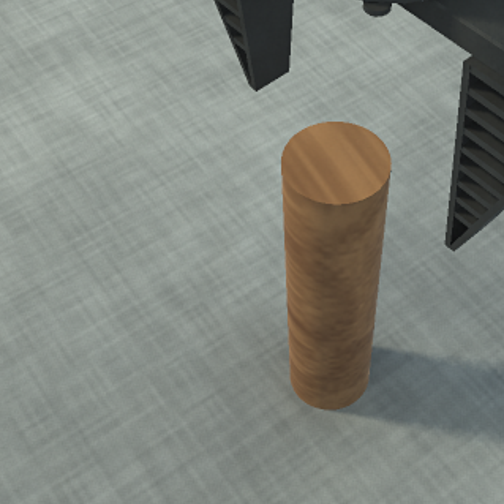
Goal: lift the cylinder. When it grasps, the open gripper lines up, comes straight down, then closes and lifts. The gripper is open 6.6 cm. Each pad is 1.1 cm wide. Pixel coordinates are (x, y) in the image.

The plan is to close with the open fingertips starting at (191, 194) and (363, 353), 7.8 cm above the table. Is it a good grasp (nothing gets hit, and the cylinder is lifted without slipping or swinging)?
No.
